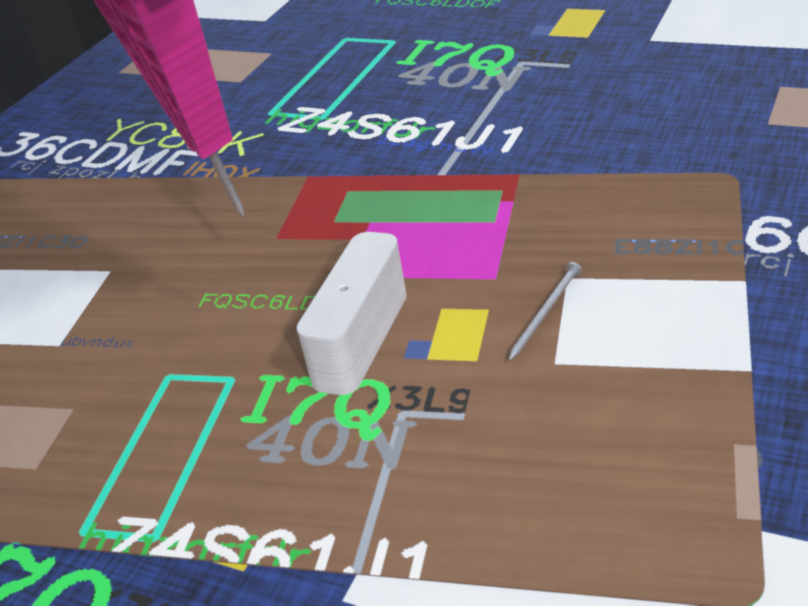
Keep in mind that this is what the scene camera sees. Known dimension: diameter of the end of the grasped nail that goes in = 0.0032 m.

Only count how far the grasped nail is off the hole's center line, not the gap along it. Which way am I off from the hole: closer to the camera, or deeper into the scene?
Deeper into the scene.
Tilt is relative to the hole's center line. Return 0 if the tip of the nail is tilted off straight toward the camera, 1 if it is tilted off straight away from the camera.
1
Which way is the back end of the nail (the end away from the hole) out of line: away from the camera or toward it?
Toward it
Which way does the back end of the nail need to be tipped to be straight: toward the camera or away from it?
The back end needs to be tipped away from the camera.
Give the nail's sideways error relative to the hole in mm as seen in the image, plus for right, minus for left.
-29 mm
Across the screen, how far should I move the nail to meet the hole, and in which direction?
29 mm to the right
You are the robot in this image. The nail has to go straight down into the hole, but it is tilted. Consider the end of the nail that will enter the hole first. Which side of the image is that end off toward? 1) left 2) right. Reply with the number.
2
